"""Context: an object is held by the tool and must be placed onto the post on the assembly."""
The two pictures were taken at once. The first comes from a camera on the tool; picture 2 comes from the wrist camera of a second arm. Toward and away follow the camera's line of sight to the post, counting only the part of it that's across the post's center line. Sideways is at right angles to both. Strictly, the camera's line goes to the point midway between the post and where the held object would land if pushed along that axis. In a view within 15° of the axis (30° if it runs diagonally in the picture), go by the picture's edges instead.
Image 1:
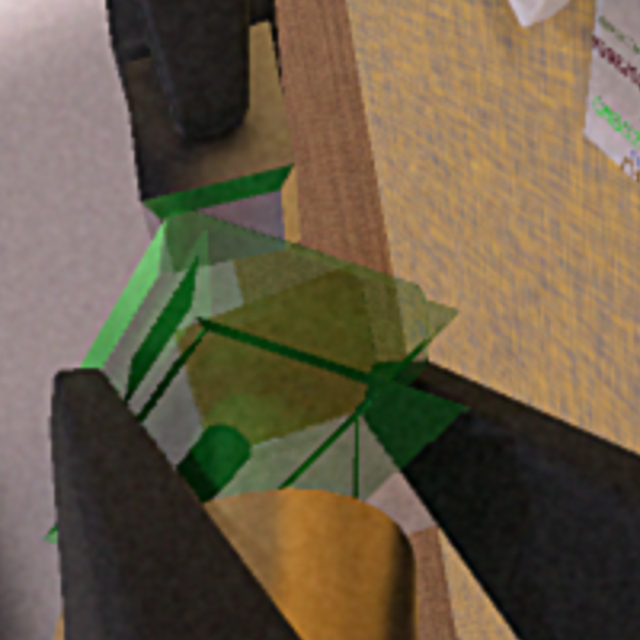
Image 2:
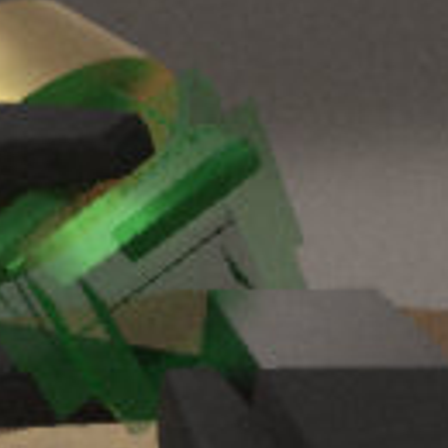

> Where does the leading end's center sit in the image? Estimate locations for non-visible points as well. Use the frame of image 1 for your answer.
[237, 334]
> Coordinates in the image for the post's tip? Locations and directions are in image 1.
[224, 234]
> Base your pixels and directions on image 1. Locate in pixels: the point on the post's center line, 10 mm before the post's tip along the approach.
[234, 299]
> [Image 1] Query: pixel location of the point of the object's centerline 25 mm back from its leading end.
[223, 490]
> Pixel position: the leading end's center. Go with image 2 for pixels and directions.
[191, 304]
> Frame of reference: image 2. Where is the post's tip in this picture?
[274, 358]
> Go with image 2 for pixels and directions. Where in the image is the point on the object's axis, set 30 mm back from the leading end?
[82, 213]
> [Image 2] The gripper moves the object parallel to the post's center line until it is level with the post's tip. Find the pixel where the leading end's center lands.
[224, 357]
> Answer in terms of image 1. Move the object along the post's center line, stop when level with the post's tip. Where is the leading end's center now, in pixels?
[218, 211]
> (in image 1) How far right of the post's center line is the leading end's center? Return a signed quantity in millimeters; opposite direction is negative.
-0.3
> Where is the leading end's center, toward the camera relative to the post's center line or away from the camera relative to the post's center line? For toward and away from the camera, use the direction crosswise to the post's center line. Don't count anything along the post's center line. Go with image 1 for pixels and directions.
Toward
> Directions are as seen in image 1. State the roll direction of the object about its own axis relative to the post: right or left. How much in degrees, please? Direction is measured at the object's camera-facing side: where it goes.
Right, 32.4 degrees
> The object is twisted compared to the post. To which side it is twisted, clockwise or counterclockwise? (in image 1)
Clockwise
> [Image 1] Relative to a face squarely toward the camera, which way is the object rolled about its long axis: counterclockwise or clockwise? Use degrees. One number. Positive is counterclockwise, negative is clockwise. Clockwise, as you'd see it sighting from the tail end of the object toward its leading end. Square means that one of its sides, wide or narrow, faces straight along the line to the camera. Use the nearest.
-23.6
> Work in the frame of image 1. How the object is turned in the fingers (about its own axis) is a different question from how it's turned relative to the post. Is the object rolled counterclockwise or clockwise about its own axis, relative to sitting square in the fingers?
Clockwise
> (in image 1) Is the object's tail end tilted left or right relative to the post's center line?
Left
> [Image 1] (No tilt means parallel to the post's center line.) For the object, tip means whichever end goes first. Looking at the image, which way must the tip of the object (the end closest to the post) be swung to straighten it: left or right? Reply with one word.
left
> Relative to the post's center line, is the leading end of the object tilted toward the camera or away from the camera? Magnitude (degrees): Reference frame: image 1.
Away, 21.1 degrees
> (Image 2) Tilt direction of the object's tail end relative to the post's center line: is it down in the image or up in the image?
Up
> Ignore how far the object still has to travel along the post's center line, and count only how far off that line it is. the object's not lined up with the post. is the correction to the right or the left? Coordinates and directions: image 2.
to the right
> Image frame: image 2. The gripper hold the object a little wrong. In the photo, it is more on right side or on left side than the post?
Left side
